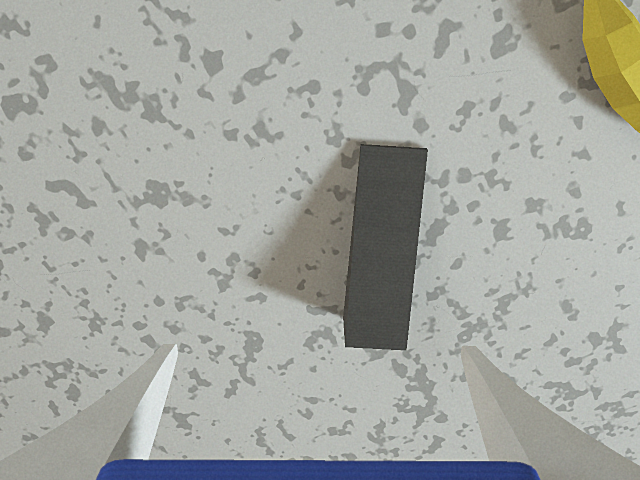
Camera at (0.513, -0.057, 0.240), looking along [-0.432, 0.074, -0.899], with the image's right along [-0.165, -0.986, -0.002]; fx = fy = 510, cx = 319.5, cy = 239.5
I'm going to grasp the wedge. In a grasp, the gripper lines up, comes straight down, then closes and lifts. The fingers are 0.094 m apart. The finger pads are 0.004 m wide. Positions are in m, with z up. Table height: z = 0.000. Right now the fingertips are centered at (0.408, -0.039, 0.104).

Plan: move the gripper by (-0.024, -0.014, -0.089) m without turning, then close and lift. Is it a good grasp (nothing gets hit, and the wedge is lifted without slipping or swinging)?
Yes
